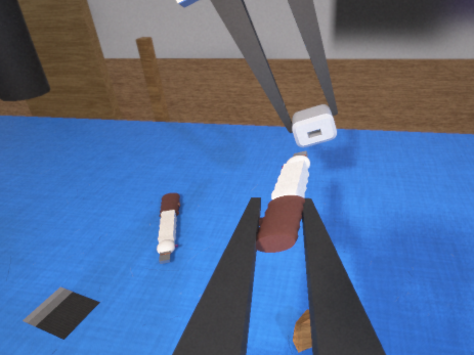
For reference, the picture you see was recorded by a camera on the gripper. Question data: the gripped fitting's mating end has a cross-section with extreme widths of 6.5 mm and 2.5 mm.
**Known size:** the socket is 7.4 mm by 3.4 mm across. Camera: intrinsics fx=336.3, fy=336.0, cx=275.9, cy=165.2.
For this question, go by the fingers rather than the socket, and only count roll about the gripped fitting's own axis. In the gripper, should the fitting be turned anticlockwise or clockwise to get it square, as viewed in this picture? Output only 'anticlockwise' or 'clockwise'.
clockwise
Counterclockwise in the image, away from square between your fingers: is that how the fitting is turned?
Yes
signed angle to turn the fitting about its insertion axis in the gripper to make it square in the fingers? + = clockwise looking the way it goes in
+18°
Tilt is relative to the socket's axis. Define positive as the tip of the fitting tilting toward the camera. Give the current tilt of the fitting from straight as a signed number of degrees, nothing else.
-2
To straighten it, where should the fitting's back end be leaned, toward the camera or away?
It should be leaned away from the camera.
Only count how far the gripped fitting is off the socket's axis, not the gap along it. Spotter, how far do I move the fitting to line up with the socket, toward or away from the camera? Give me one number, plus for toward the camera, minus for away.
+1.1 mm
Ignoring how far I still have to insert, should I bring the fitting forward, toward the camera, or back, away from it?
I should bring it forward.
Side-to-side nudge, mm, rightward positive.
7.8 mm
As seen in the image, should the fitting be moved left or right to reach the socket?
Right
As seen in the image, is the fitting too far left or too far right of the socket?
Too far left
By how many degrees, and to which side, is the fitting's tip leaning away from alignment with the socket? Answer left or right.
7 degrees, right
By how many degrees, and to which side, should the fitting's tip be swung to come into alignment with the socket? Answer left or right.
7 degrees, left
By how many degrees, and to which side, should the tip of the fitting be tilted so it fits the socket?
7° to the left
